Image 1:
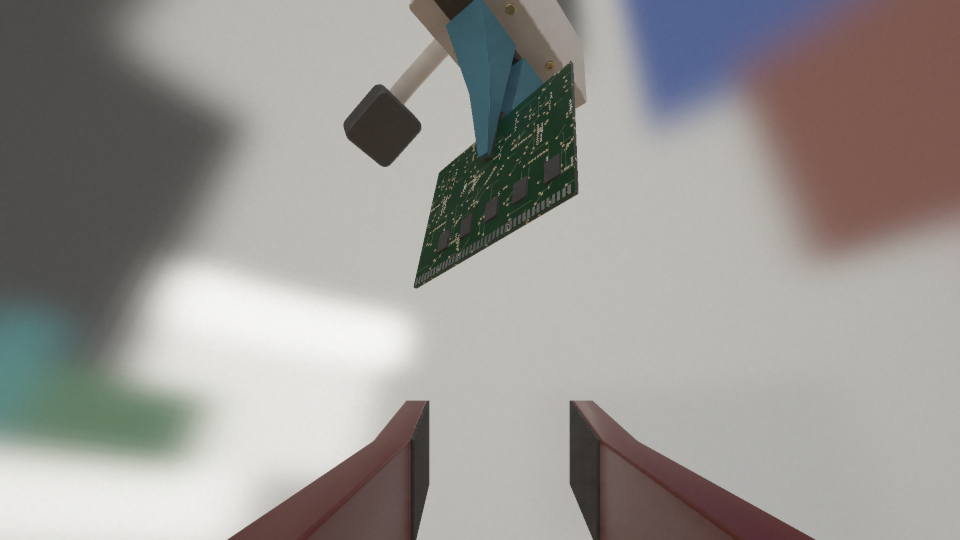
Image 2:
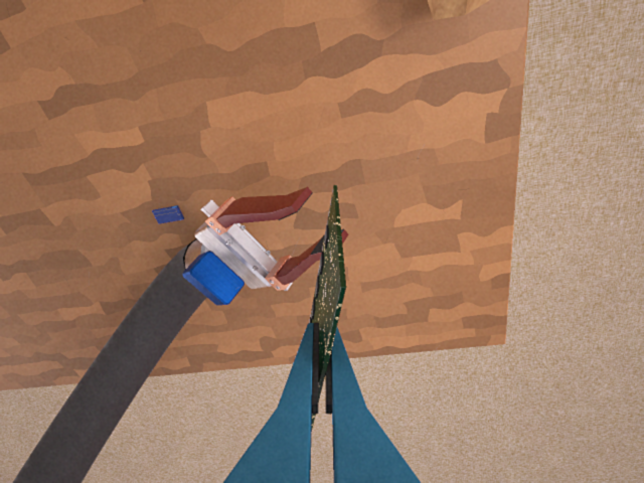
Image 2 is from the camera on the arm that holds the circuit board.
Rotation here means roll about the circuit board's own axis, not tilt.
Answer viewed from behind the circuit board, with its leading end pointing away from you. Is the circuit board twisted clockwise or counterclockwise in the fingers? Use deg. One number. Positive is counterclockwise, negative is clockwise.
-8
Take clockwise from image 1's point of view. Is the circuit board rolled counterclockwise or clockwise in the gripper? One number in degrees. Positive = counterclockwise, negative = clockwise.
8
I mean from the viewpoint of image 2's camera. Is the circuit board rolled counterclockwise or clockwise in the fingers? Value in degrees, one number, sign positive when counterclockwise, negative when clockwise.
-8
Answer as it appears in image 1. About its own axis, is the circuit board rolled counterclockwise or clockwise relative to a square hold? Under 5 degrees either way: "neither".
Counterclockwise
